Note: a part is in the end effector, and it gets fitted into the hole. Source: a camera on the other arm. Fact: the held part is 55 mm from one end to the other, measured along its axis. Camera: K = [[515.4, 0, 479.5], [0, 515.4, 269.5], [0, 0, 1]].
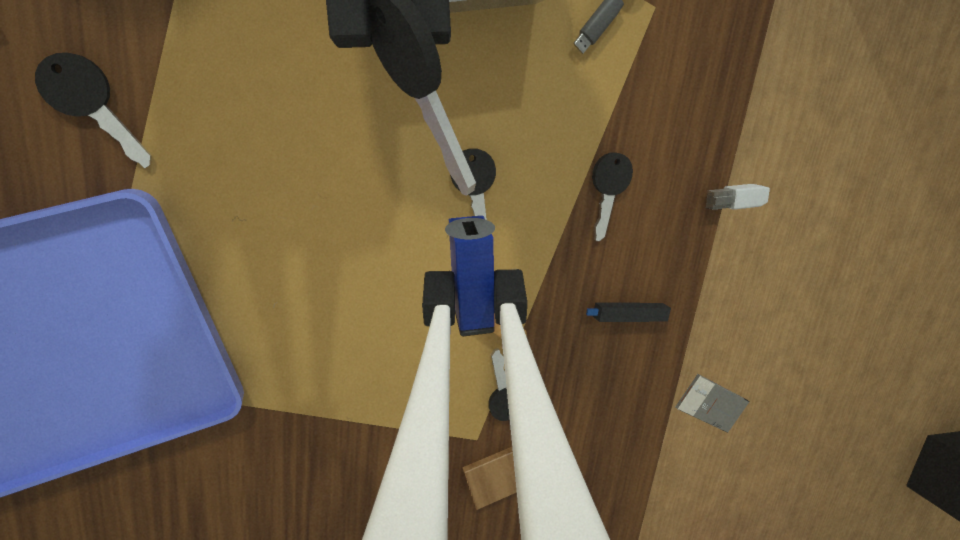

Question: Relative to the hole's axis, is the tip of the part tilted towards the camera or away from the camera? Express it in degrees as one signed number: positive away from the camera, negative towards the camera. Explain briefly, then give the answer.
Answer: If it were straight, the part would be seen about 69° from end-on
It's seen about 67° from end-on
Its rear end leans 69 - 67 = 2° towards the camera, so its tip points away from the camera
Answer: 2

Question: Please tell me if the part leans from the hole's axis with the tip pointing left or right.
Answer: right

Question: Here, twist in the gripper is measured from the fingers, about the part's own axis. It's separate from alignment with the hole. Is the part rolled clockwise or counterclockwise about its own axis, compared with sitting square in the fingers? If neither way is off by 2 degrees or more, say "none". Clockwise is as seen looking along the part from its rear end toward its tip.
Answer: counterclockwise

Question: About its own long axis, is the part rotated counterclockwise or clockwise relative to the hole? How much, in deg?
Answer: counterclockwise, 25 degrees

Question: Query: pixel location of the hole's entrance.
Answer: x=470, y=228

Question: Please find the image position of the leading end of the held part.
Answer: x=468, y=192

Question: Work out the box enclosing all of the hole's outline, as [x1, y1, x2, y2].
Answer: [461, 221, 478, 235]

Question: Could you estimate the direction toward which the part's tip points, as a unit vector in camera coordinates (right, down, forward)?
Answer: [0.37, 0.77, 0.51]

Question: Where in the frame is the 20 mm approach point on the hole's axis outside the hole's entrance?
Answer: x=467, y=161

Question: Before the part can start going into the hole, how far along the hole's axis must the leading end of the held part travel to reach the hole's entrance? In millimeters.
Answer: 10.4 mm

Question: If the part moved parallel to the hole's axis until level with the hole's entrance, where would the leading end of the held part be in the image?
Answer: x=469, y=225
